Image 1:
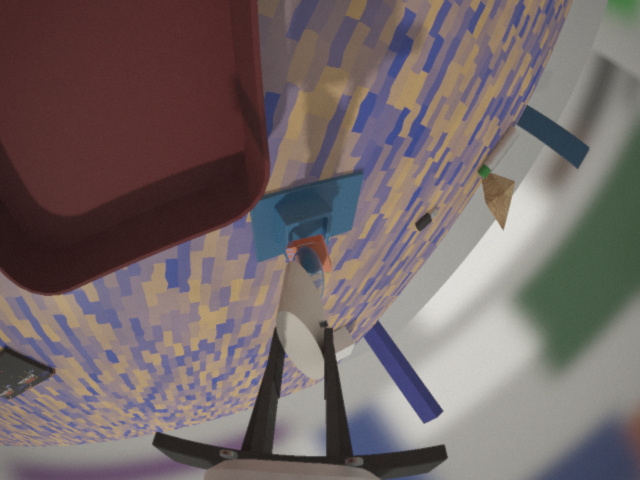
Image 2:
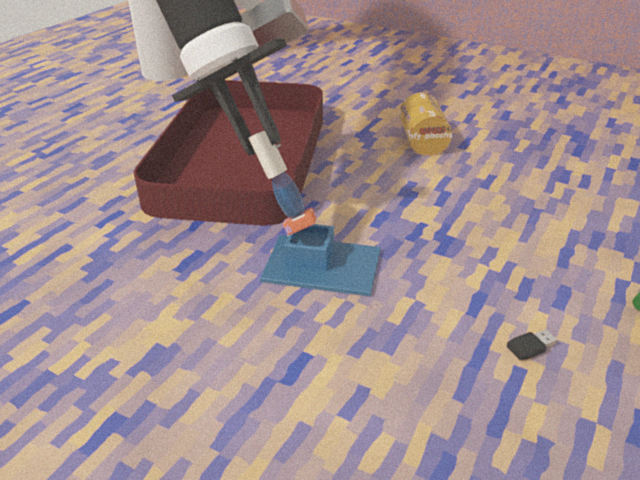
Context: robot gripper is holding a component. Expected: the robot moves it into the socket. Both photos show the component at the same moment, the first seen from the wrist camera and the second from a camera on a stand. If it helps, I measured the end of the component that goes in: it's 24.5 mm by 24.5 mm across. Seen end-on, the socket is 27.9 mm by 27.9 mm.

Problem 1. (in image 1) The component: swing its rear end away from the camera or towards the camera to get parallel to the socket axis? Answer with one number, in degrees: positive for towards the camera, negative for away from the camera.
-30
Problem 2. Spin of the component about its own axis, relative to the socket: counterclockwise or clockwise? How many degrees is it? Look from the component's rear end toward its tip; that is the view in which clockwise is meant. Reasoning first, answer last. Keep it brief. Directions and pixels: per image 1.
Across its tip, its midline runs from (293, 256) to (326, 248)
Matched to the socket, that would run from (292, 252) to (327, 252)
So it's rolled about 15° counterclockwise
Final answer: counterclockwise, 15°
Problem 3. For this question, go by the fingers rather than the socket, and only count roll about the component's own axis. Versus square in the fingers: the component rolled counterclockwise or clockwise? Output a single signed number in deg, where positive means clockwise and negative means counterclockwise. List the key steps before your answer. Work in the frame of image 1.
Across its tip, its midline runs from (293, 256) to (326, 248)
Square in the fingers, that would run from (292, 252) to (327, 252)
So it's rolled about 15° counterclockwise
Final answer: -15
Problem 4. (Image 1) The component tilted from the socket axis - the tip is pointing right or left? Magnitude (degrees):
right, 19°
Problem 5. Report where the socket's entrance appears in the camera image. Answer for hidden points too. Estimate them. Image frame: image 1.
(309, 236)
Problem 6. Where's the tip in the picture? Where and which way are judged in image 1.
(309, 252)
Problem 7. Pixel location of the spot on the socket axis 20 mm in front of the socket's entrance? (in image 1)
(323, 257)
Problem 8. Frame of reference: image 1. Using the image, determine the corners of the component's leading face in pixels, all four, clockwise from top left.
(288, 241), (322, 234), (330, 262), (298, 269)
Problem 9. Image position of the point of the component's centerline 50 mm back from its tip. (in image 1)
(305, 303)
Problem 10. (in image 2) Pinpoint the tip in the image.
(302, 226)
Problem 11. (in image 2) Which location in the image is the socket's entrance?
(309, 235)
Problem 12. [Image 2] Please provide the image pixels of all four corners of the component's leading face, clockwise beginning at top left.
(291, 230), (316, 218), (315, 223), (288, 235)
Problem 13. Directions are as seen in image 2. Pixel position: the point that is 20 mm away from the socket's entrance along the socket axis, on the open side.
(309, 214)
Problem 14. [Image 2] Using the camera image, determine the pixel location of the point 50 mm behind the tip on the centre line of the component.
(276, 170)
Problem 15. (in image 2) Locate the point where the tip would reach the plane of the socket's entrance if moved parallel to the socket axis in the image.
(303, 236)
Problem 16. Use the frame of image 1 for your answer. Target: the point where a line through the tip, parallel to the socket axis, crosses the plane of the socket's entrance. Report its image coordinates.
(303, 242)
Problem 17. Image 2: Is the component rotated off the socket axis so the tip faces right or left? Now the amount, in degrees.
right, 24°
